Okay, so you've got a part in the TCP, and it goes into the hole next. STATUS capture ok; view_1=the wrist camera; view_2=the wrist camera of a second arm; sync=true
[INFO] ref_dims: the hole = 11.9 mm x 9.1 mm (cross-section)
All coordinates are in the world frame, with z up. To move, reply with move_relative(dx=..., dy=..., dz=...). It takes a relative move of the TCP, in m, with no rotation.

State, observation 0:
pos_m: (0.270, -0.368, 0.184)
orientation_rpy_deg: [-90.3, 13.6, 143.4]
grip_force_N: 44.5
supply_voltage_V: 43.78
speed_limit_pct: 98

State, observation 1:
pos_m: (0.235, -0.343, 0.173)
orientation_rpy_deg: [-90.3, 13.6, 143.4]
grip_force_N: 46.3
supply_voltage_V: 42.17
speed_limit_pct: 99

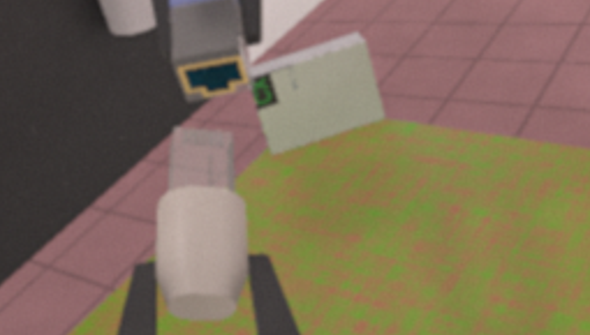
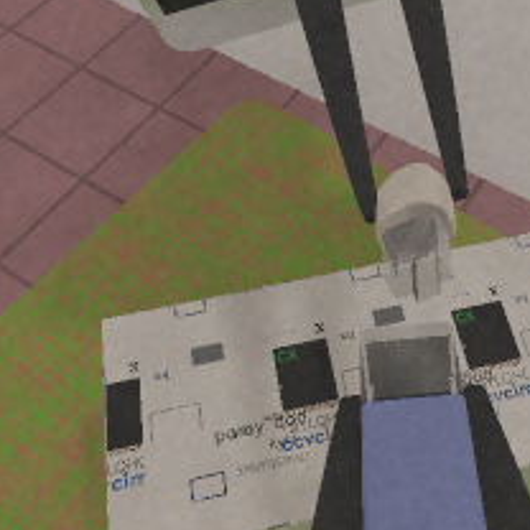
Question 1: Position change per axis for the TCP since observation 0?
(-0.035, 0.025, -0.011)
